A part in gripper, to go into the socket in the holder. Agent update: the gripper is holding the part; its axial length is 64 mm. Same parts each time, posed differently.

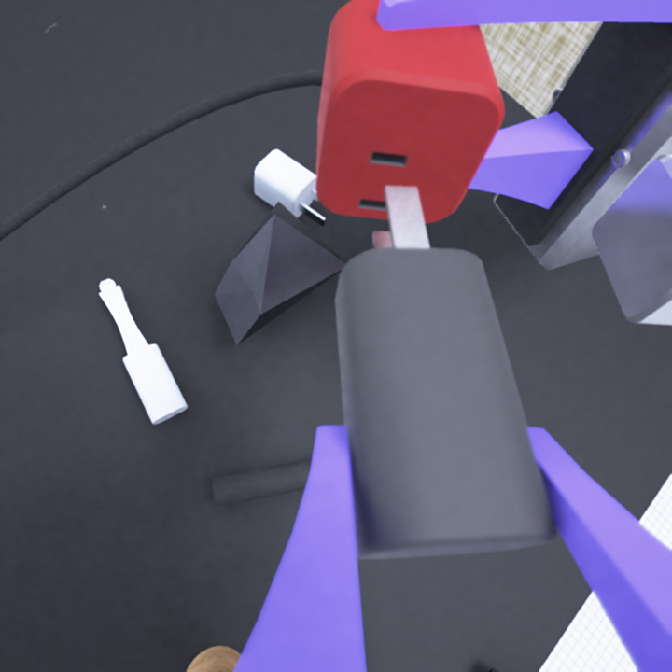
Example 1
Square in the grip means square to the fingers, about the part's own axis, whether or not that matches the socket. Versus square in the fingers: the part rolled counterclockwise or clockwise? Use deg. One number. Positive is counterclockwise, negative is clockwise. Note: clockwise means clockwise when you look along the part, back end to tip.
-5

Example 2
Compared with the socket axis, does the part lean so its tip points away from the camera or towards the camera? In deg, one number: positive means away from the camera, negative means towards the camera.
-1

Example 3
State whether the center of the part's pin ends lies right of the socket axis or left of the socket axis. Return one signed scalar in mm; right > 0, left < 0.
2

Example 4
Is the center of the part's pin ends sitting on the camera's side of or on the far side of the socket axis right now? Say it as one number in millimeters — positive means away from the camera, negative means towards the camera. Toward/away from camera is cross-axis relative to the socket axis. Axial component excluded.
1
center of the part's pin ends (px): (392, 211)
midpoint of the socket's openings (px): (381, 183)
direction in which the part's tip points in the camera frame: [-0.06, -0.87, 0.49]

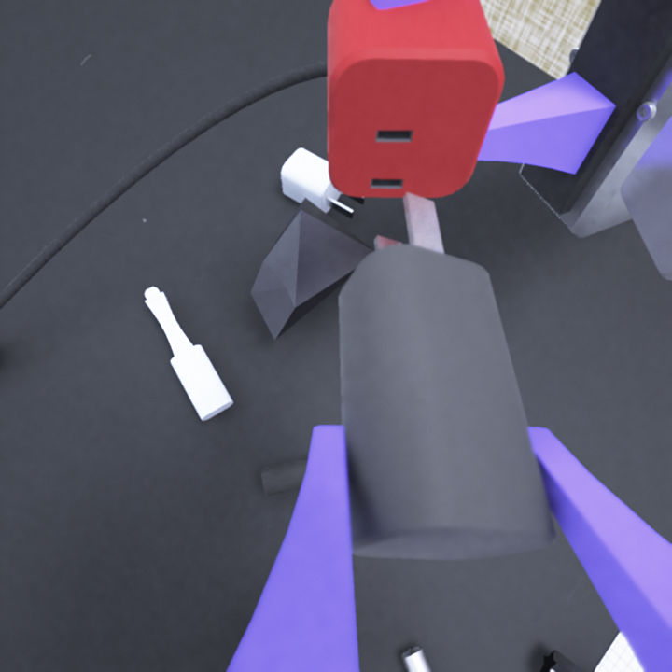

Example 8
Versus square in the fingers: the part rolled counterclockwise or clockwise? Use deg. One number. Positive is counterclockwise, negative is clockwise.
-22

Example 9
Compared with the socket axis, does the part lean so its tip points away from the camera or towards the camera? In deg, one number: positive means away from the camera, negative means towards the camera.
3

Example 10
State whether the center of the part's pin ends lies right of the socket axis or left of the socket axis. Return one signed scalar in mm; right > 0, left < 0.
1

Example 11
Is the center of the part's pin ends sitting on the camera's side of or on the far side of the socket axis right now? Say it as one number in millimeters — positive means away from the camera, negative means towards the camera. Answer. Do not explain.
4
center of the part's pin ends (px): (402, 220)
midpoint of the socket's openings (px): (390, 161)
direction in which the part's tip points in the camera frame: [-0.01, -0.84, 0.54]

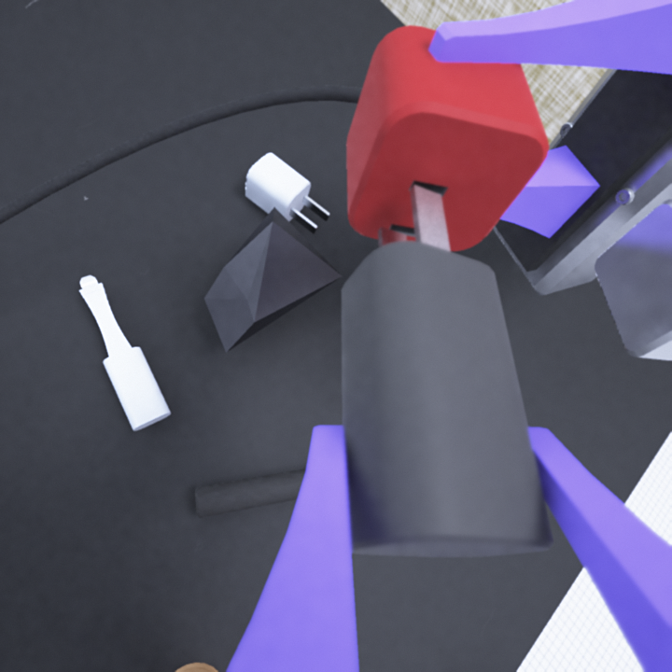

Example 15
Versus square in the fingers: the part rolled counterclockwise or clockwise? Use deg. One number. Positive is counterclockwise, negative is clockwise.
-24

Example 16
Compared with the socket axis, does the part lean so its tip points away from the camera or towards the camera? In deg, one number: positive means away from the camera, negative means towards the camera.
0

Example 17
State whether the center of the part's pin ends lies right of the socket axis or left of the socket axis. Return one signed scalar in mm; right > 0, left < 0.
-2

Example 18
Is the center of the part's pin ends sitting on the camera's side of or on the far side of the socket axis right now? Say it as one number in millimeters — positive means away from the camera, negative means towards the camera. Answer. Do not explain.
-3
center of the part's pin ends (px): (407, 212)
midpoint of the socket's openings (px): (416, 211)
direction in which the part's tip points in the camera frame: [0.00, -0.87, 0.50]

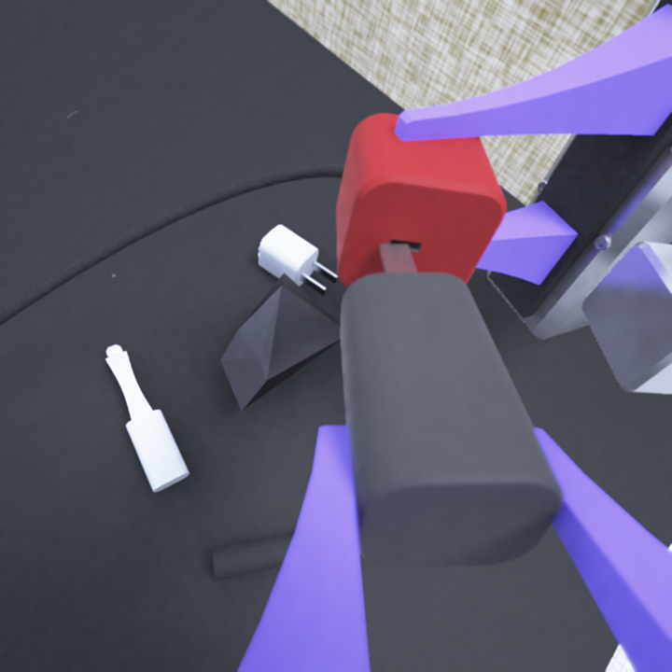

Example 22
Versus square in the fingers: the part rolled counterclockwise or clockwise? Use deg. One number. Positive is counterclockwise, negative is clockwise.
0

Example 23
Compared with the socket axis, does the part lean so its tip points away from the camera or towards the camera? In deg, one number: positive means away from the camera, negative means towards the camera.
12

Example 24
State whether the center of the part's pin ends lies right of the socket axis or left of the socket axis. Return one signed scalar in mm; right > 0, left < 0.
-2

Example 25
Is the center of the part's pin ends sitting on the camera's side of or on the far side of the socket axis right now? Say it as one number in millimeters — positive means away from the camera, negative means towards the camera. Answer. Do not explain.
-1
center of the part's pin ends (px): (391, 270)
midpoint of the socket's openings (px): (397, 265)
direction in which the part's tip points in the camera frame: [-0.03, -0.63, 0.77]

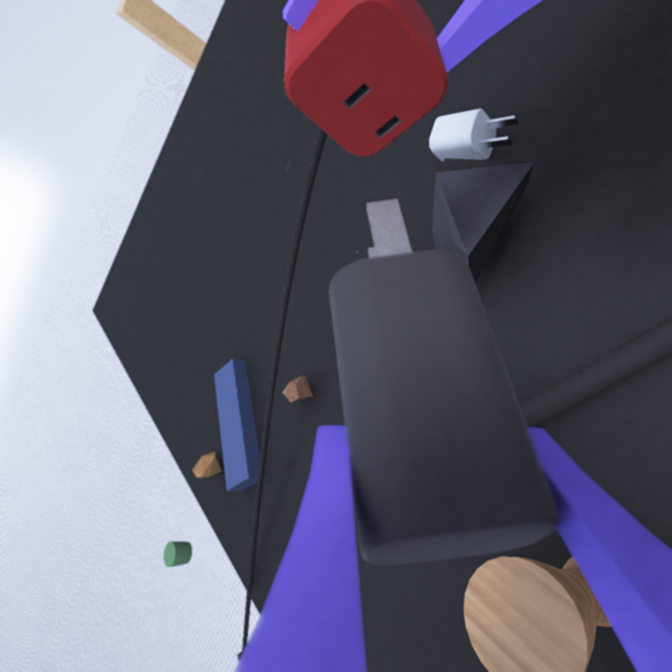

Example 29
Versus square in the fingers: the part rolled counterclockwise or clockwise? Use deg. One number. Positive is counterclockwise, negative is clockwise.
6

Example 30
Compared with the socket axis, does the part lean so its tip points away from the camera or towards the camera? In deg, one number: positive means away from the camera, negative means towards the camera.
2

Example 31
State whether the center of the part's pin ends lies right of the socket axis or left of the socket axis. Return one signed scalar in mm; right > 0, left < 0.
-1

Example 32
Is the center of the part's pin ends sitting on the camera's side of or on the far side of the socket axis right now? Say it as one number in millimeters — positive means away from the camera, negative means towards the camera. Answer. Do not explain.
-2
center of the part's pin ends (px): (381, 226)
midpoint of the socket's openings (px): (372, 112)
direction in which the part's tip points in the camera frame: [-0.10, -0.82, 0.57]
